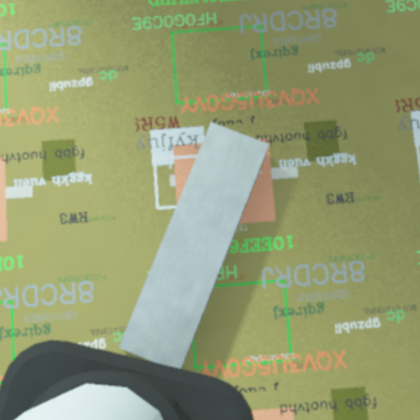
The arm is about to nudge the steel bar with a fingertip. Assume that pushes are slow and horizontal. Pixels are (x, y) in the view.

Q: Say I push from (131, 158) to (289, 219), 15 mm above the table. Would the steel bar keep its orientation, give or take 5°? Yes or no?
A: No
